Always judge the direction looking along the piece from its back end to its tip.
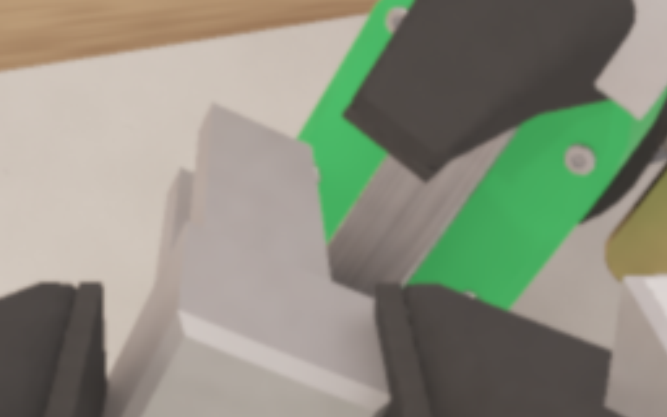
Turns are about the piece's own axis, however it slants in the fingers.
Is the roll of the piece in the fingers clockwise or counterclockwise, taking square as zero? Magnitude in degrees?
Clockwise, 25.1°
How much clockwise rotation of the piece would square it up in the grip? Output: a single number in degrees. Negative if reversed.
-25.1
